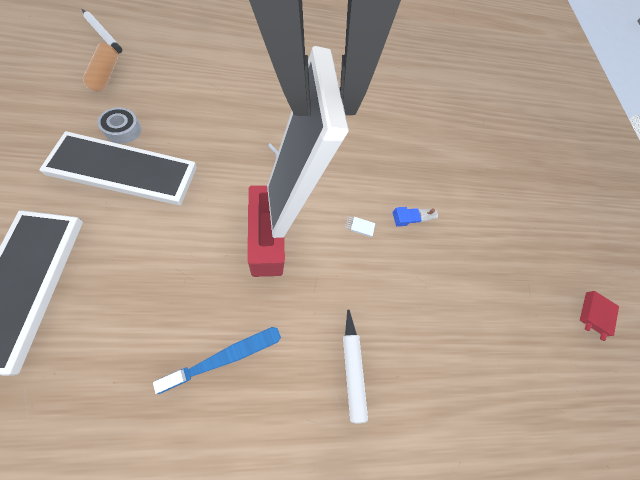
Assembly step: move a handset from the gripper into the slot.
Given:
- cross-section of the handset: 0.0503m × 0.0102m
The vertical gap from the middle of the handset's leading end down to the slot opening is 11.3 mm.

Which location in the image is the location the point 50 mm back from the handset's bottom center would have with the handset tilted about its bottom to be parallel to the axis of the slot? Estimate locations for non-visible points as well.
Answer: (276, 178)
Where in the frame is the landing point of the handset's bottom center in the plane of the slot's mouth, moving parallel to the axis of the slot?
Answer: (275, 216)
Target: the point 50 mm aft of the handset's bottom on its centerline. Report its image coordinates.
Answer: (288, 181)
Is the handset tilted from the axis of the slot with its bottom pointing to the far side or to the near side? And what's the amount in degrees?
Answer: Far side, 1°
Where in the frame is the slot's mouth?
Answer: (266, 218)
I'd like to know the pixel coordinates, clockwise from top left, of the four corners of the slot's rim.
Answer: (258, 192), (273, 192), (274, 246), (258, 246)
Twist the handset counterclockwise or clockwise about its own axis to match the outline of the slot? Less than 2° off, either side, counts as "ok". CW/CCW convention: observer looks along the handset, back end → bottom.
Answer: Clockwise
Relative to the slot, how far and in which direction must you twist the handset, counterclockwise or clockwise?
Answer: Twist it 5° clockwise.
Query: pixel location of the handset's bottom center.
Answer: (275, 211)
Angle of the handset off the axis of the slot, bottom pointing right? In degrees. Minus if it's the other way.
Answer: -10
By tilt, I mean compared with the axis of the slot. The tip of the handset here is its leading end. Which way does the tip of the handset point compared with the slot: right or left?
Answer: Left
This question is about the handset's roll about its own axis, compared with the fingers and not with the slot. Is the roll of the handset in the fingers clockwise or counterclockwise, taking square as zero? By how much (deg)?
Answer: Counterclockwise, 9°
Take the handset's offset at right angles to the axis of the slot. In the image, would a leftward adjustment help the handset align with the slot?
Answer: Yes
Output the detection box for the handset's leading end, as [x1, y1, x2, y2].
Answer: [268, 186, 282, 237]
